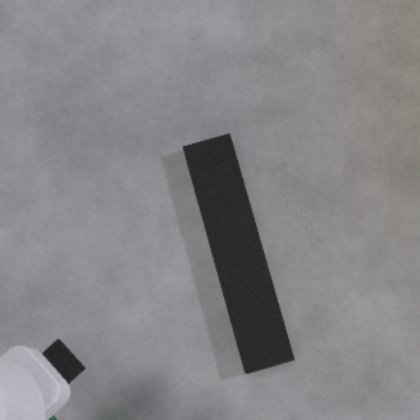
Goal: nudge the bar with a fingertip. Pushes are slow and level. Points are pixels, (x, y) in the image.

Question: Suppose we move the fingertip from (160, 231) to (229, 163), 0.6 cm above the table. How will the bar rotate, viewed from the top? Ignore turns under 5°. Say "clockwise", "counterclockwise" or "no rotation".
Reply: clockwise
